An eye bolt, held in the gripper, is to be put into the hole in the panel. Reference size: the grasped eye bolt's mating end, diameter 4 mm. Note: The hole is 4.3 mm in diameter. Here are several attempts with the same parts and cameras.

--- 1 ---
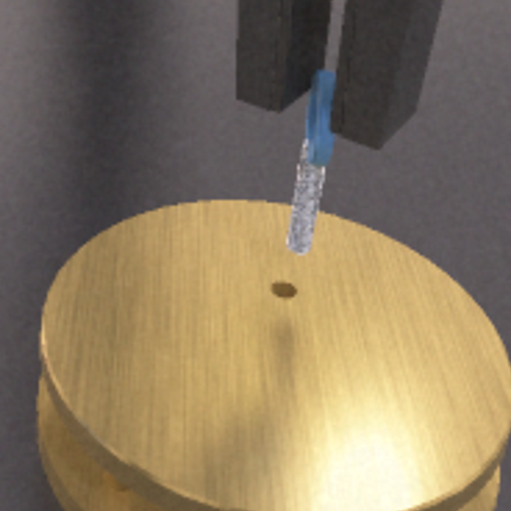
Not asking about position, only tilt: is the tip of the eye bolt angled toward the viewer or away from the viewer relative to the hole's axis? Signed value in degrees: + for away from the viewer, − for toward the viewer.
4.9
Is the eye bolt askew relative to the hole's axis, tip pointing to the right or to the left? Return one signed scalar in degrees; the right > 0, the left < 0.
-2.0
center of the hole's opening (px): [283, 289]

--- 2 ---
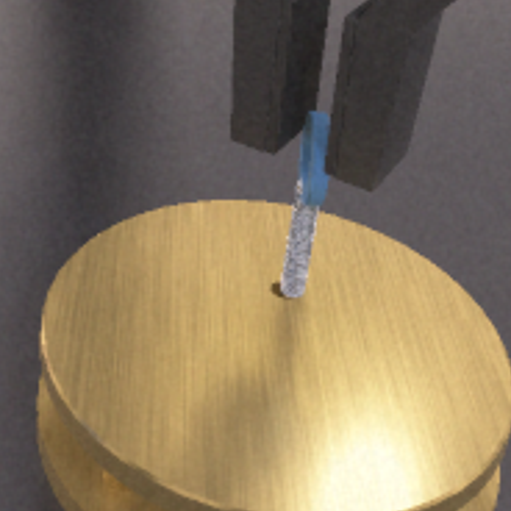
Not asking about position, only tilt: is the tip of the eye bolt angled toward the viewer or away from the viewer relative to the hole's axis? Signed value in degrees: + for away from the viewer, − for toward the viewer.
0.6
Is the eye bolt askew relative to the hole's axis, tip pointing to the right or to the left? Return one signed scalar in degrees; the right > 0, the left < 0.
-1.8
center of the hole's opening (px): [283, 289]

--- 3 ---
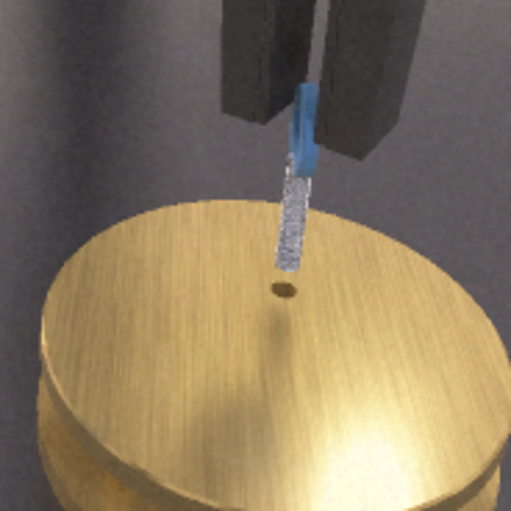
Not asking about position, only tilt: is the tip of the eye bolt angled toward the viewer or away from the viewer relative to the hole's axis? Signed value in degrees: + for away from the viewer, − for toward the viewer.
0.0
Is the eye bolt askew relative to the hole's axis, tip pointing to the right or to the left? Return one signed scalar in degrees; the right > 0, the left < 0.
0.0
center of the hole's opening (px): [283, 289]

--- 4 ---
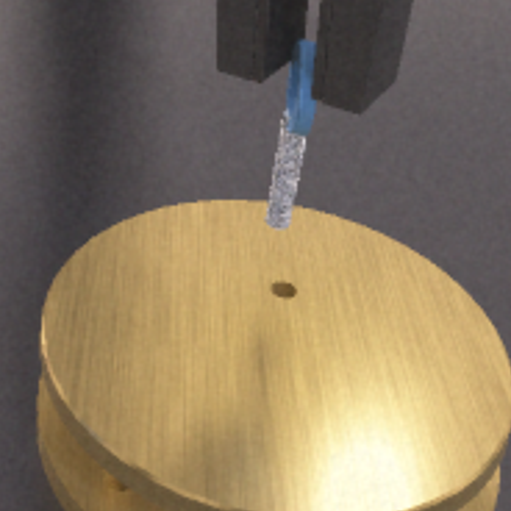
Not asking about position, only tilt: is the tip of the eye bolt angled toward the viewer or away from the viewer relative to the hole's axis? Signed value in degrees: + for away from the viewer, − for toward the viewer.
1.2
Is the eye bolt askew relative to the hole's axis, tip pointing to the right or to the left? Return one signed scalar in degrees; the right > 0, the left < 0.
-2.7
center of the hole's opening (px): [283, 289]

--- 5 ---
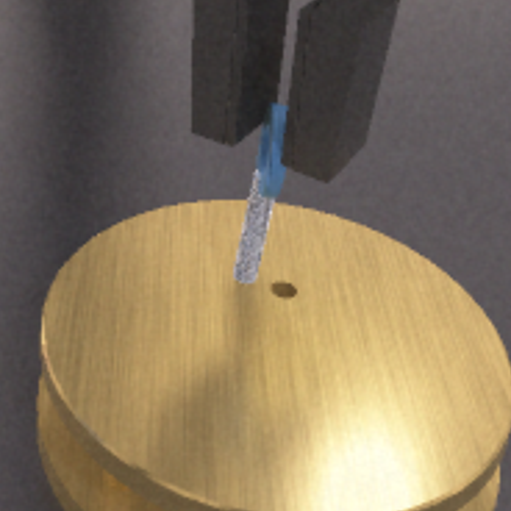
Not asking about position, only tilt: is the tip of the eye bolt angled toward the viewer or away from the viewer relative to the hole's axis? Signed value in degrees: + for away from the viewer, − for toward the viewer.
2.6
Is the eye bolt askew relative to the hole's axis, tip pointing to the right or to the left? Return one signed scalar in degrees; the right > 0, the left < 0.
-5.1
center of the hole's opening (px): [283, 289]

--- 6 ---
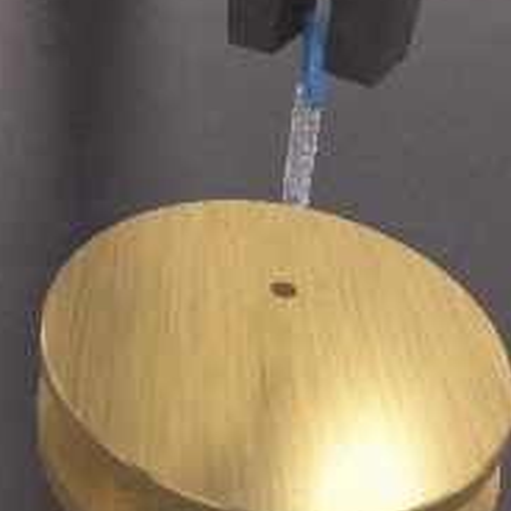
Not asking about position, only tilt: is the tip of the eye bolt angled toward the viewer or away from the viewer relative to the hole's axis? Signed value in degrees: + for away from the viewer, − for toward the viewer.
0.0
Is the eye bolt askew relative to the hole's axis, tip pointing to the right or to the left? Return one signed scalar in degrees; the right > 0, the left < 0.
0.0
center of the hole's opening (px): [283, 289]

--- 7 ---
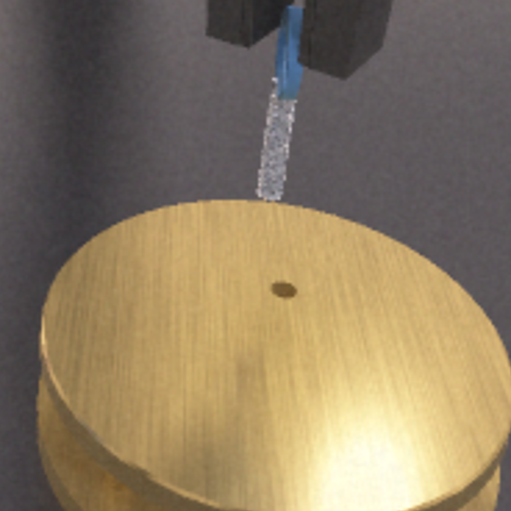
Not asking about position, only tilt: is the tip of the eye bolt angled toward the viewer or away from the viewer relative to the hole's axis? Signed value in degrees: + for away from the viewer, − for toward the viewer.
-2.8
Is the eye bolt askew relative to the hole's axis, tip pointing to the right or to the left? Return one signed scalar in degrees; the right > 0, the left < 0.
-1.1
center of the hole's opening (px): [283, 289]

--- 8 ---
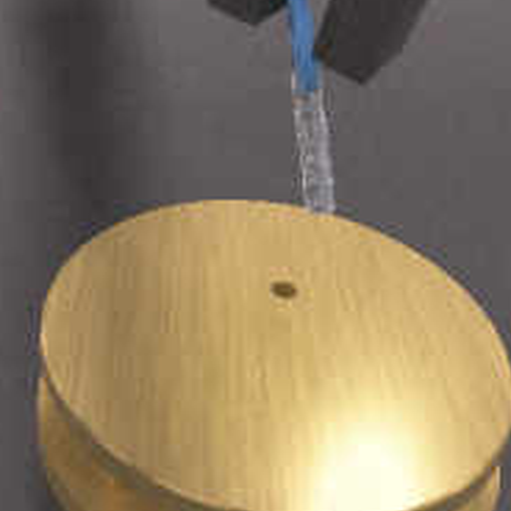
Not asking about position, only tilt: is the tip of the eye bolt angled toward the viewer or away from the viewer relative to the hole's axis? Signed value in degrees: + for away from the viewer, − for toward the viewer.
-5.1
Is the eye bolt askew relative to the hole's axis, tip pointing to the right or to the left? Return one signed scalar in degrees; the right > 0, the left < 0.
12.8
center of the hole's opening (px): [283, 289]
